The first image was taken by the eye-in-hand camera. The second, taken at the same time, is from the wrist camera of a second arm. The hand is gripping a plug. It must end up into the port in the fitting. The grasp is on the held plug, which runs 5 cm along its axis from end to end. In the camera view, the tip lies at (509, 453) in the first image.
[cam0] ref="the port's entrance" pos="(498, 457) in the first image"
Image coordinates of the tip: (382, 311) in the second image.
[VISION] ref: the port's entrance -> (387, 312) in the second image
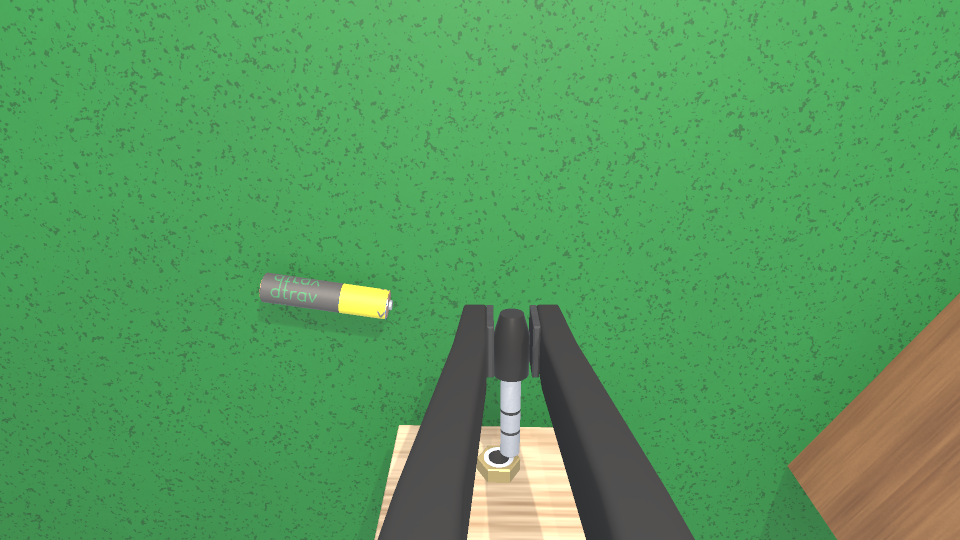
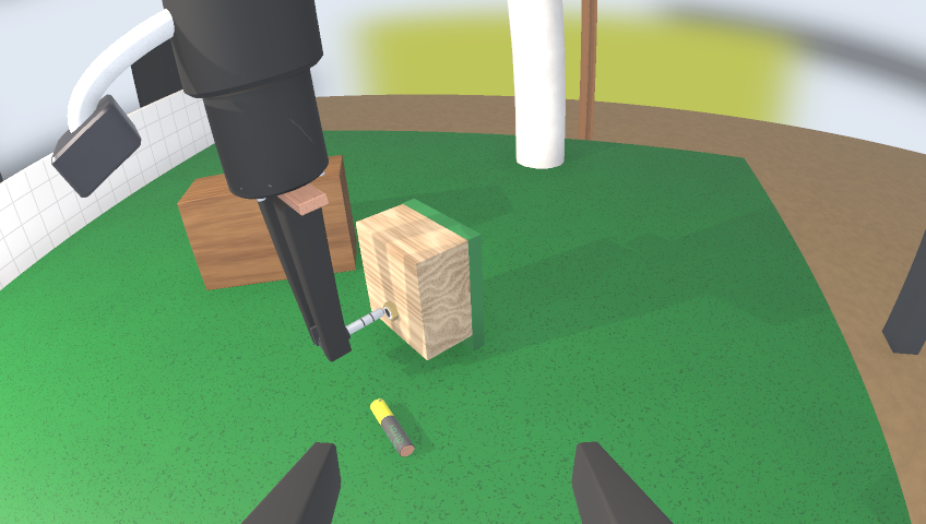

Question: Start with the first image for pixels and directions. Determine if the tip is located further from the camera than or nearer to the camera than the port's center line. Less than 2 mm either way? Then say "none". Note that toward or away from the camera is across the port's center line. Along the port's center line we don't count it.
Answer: none
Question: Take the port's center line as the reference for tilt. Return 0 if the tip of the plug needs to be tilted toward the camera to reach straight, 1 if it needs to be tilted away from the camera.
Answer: 1
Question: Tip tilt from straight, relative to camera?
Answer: 3° toward the camera.
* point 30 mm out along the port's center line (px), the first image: (501, 380)
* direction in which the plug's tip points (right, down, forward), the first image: [0.00, 0.94, 0.34]
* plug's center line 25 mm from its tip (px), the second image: (352, 328)
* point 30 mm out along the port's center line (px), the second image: (350, 331)
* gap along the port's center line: 2.0 mm
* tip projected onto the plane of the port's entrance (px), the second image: (384, 310)
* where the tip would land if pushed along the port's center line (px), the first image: (509, 458)
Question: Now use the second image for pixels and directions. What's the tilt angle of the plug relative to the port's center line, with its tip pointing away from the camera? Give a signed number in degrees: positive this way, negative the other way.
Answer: -1
